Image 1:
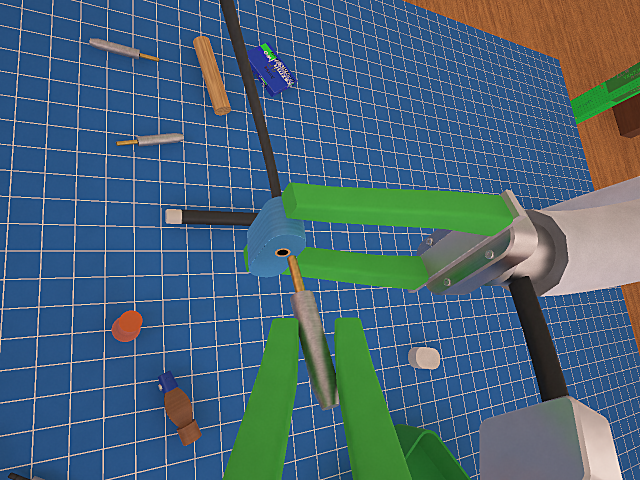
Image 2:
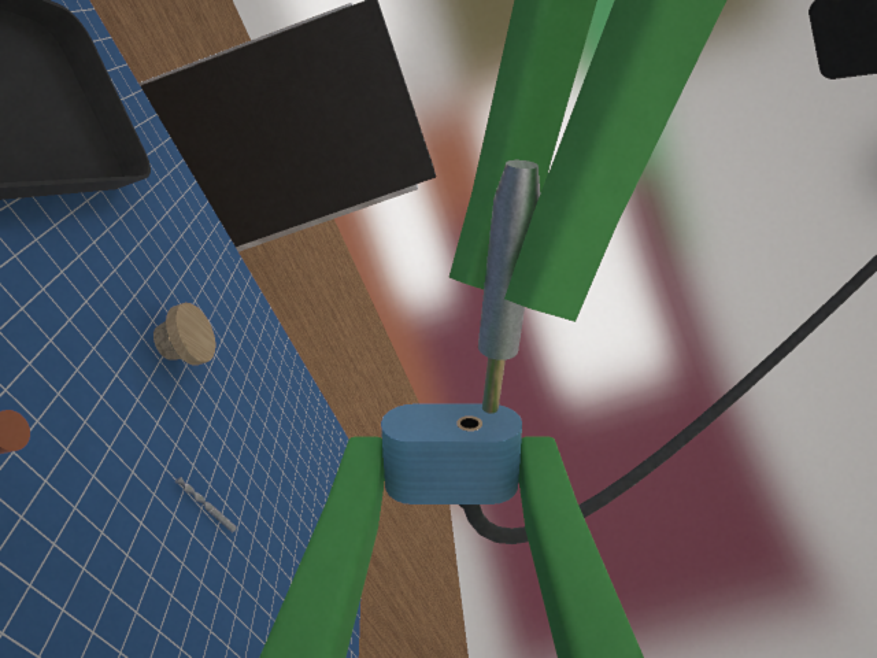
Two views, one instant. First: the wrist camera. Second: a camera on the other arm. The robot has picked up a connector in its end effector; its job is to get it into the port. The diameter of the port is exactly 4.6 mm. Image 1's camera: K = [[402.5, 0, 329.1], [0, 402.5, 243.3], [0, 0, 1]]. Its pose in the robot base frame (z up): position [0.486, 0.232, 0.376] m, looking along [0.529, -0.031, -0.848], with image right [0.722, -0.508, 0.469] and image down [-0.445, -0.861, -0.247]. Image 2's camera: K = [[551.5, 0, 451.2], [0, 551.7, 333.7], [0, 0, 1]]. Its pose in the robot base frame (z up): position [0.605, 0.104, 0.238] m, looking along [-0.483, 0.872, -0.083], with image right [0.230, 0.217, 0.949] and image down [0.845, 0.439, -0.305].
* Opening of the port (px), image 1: (282, 252)
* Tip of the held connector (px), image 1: (291, 256)
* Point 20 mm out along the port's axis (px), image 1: (286, 296)
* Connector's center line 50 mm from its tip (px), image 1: (323, 379)
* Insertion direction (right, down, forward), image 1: [-0.14, -0.83, 0.53]
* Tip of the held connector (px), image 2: (489, 410)
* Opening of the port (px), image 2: (469, 423)
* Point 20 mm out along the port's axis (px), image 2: (470, 351)
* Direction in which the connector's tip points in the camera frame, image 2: [-0.06, 0.84, 0.53]
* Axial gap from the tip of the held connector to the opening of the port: 5 mm
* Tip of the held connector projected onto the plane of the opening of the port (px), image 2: (489, 426)
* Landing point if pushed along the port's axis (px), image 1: (290, 247)
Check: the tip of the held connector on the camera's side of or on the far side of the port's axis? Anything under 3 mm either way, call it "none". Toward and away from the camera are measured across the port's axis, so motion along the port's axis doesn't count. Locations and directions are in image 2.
none
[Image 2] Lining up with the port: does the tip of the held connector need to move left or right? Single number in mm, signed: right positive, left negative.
-5
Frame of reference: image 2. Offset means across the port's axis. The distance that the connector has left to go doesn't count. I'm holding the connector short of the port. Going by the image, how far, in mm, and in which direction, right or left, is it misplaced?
5 mm, right
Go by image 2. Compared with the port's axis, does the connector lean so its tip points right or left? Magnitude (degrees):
Left, 4°
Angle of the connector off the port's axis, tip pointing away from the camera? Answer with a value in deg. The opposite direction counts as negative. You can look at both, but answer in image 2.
+6
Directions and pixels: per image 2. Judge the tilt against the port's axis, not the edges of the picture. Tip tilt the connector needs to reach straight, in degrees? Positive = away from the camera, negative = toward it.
-6°
